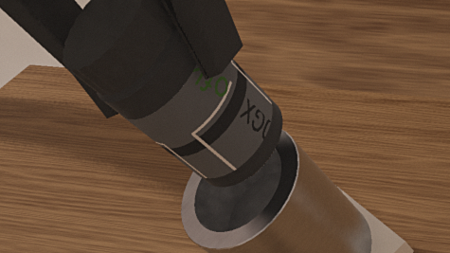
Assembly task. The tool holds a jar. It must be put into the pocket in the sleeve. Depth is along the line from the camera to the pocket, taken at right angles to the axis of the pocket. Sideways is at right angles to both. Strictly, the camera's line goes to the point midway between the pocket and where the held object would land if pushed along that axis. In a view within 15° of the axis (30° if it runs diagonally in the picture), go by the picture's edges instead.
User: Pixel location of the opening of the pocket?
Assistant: [235, 184]
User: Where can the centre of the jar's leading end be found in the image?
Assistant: [242, 145]
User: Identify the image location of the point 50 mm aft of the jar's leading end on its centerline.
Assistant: [144, 56]
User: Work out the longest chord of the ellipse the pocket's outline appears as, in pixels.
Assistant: 106 px
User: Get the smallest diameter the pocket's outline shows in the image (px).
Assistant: 69 px
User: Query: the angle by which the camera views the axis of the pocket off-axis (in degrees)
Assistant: 49°
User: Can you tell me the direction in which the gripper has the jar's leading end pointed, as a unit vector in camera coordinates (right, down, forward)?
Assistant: [0.63, 0.41, 0.66]
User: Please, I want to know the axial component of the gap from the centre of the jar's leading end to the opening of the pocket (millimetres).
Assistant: 9.7 mm
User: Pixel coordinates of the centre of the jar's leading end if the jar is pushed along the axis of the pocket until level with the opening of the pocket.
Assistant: [257, 159]
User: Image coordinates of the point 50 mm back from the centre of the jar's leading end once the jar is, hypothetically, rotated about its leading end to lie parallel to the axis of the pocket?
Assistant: [149, 54]
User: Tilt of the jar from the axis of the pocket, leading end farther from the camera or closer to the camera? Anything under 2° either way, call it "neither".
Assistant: neither
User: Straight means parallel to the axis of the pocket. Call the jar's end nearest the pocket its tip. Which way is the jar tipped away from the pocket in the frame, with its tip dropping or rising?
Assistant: rising
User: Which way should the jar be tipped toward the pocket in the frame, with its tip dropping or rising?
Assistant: dropping
